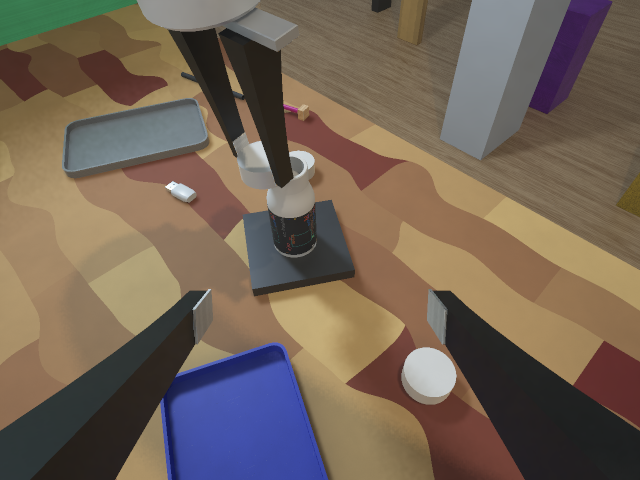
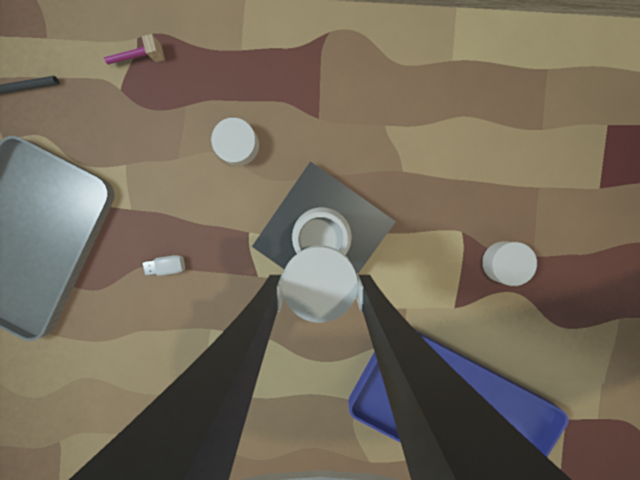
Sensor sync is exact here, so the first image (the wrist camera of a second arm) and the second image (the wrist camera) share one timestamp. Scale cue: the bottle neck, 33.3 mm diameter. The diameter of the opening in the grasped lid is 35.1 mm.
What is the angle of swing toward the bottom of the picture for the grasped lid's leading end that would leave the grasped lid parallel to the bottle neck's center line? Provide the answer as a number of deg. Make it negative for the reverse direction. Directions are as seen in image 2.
0

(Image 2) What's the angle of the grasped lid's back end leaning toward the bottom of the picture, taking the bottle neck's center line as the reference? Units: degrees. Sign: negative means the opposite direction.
0

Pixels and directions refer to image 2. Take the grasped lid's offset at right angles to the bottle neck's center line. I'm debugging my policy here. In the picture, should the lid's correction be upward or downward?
Upward

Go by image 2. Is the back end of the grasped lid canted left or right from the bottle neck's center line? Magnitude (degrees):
Left, 2°

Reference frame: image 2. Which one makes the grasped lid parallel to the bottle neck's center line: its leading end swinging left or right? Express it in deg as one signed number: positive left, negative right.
2
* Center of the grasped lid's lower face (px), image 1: [266, 172]
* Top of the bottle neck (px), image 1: [287, 166]
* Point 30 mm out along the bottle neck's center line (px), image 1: [284, 136]
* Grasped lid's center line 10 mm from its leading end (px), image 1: [264, 162]
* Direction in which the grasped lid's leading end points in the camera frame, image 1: [0.05, 0.66, 0.75]
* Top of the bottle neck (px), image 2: [320, 239]
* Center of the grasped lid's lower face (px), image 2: [320, 279]
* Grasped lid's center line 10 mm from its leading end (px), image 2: [320, 282]
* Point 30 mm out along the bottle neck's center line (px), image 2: [319, 242]
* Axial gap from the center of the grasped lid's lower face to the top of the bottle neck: 8 mm
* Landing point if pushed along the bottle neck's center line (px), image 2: [321, 276]
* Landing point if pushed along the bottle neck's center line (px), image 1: [267, 180]

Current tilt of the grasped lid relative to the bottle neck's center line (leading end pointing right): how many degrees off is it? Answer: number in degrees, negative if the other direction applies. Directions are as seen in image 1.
1
